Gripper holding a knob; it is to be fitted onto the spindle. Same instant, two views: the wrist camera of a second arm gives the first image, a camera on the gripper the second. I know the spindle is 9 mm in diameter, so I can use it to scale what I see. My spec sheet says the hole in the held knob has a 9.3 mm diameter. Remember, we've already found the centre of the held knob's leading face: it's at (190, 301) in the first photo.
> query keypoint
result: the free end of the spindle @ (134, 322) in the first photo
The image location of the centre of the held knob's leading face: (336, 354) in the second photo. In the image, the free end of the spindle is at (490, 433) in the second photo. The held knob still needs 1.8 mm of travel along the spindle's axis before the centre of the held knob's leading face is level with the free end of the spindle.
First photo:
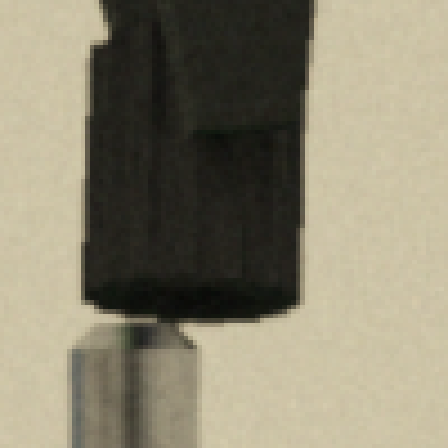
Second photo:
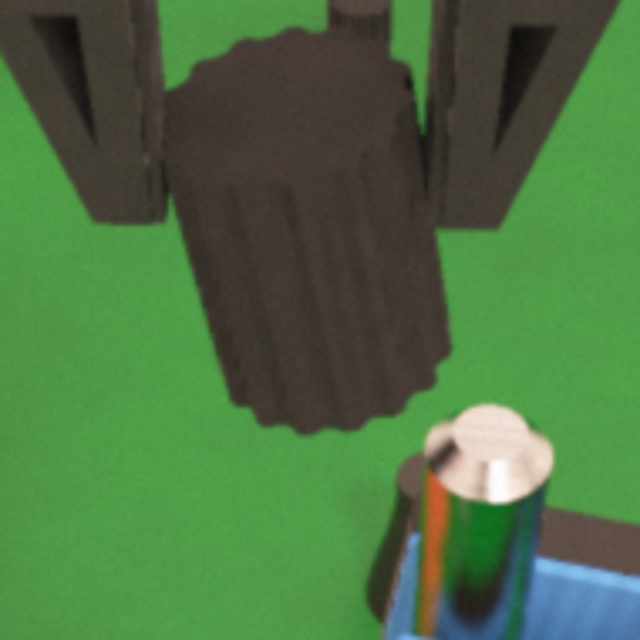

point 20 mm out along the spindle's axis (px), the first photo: (134, 22)
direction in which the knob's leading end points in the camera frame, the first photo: [-0.03, 0.99, -0.11]
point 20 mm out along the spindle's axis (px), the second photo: (519, 179)
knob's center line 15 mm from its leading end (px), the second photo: (293, 156)
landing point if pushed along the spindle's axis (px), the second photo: (336, 374)
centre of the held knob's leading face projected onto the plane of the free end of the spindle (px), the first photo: (190, 325)

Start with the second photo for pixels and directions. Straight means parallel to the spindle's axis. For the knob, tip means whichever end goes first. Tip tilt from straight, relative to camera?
2° toward the camera.

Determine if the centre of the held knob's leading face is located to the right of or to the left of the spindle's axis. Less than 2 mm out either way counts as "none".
left

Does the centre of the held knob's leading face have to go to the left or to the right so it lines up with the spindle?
right

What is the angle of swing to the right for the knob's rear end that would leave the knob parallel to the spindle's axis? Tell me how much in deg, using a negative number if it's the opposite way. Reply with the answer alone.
11

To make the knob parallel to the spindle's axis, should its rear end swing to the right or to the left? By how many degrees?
right, 11°

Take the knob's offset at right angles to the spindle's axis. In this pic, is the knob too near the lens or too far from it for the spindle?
Too far

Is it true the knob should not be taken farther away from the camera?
Yes

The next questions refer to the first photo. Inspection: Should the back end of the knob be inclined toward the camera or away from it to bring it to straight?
The back end should be inclined 11° toward the camera.

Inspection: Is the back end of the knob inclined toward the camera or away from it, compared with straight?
The back end is inclined 11° away from the camera.
